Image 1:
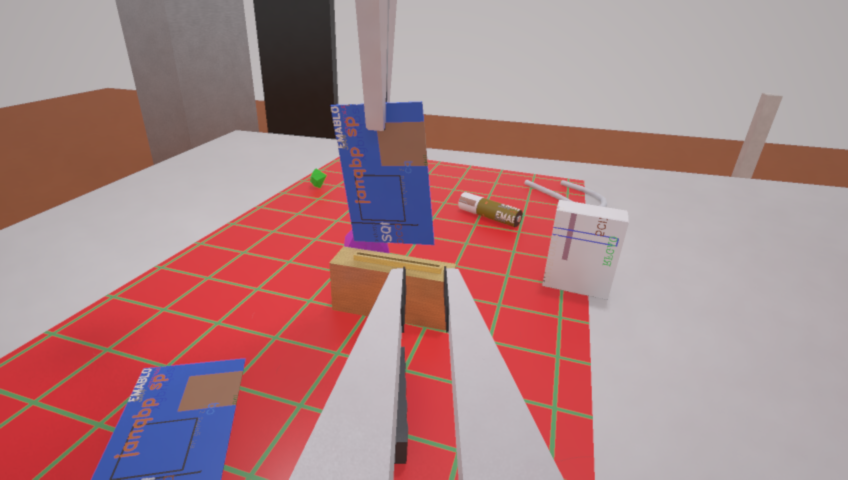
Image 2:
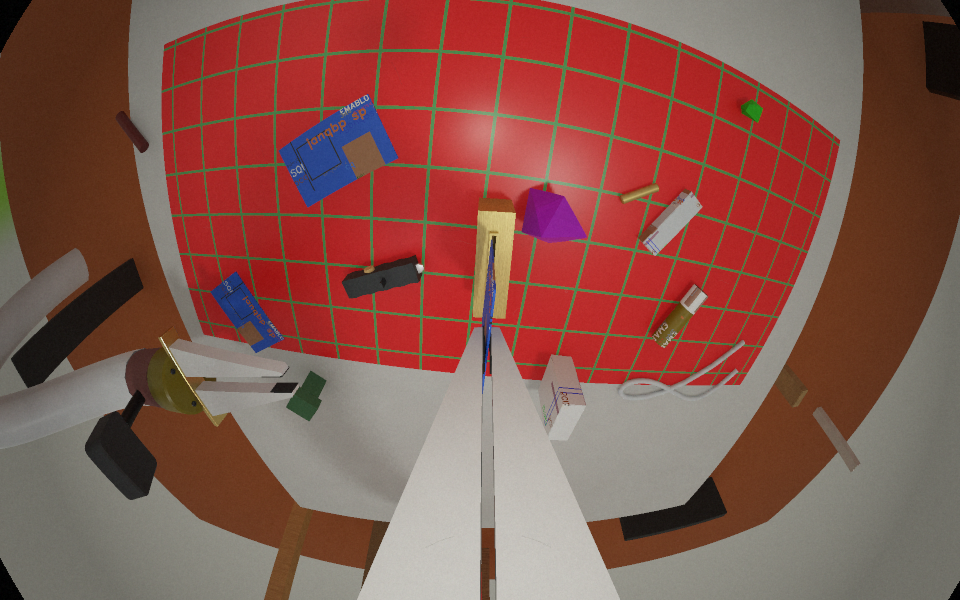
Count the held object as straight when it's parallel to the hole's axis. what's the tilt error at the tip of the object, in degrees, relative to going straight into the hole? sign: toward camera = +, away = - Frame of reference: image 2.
-8°

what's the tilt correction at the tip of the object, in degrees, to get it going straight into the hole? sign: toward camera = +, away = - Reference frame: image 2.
+8°

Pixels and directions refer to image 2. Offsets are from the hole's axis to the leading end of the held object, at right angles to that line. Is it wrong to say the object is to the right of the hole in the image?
Yes

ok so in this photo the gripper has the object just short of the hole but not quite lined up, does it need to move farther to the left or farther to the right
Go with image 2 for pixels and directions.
farther to the right

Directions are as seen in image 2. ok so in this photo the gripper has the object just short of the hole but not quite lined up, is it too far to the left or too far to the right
too far to the left

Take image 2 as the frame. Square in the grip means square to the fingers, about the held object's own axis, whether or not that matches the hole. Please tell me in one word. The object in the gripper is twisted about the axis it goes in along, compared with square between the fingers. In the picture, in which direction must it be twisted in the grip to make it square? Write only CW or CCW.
CCW

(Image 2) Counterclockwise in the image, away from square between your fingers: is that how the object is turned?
No

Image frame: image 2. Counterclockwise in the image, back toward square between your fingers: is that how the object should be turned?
Yes

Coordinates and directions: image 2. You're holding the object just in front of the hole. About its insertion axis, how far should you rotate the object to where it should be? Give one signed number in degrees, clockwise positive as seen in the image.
-3°

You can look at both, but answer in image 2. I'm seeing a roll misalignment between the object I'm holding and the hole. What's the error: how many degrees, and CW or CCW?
3° CW

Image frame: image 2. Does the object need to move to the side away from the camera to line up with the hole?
Yes

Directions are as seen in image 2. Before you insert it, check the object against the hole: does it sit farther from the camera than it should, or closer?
Closer

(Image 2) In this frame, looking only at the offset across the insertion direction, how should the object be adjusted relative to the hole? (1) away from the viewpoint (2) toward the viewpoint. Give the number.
1
